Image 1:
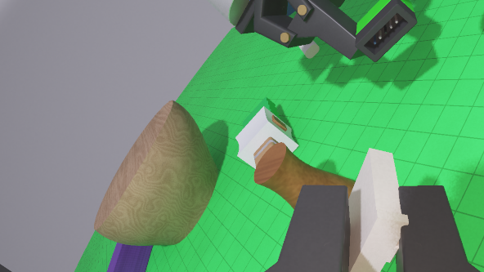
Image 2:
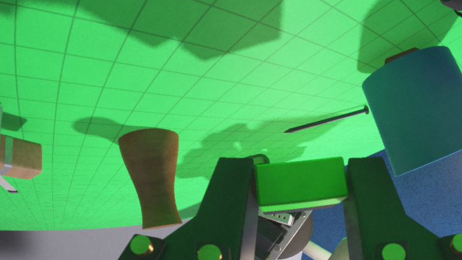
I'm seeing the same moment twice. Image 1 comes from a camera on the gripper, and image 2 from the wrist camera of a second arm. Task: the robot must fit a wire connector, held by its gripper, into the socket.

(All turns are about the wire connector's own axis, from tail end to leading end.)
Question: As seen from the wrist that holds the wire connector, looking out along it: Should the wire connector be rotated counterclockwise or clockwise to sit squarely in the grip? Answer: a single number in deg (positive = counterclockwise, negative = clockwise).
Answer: 19
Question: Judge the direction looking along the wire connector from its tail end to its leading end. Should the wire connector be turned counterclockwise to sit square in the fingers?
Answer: Yes
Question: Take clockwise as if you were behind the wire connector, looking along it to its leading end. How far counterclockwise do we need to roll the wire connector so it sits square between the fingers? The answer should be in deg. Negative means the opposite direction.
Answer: 19
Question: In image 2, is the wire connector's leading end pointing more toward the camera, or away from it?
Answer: Toward
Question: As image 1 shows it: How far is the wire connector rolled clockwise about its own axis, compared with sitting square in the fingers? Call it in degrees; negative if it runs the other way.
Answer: 19
